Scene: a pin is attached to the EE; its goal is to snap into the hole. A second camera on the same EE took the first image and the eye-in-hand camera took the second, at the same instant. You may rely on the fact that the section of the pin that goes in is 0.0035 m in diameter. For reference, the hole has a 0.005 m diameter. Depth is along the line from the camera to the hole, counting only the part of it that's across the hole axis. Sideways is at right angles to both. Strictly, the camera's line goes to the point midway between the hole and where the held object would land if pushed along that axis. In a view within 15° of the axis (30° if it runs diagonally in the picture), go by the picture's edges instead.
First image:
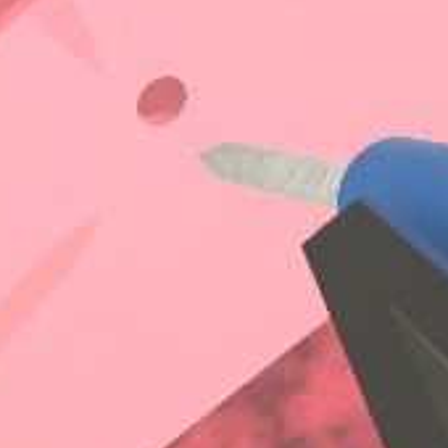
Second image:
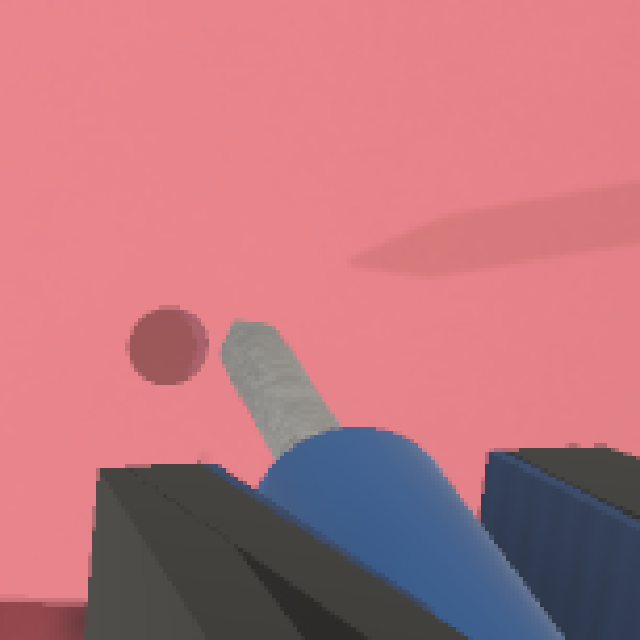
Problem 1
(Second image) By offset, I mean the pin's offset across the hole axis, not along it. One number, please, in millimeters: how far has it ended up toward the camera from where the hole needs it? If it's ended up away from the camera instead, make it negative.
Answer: -1.4 mm
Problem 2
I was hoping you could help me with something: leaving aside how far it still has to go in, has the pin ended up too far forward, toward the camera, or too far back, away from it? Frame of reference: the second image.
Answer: back
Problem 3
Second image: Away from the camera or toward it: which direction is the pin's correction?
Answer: Toward the camera.
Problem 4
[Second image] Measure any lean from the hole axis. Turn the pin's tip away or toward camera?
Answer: toward
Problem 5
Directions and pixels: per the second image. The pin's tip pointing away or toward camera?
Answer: away
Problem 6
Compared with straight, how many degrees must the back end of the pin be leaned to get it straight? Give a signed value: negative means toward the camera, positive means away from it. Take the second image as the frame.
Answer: +10°
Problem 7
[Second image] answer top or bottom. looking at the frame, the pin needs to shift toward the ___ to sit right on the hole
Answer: bottom
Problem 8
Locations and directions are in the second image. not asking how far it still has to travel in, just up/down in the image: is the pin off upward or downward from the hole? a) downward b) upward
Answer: b
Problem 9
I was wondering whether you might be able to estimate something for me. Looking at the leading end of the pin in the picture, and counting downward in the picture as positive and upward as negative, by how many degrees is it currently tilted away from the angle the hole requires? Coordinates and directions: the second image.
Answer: -18°
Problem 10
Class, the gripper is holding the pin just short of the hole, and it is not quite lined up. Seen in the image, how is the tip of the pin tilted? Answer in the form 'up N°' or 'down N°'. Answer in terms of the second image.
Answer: up 18°
